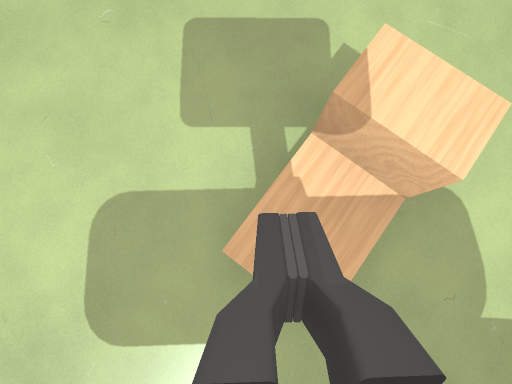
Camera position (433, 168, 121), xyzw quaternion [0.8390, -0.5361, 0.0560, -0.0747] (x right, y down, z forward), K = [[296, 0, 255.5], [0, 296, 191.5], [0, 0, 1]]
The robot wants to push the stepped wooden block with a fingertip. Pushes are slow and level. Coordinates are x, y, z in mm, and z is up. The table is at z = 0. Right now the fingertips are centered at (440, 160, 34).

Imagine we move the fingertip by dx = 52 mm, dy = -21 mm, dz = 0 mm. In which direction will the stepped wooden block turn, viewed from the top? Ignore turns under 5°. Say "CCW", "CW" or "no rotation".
no rotation
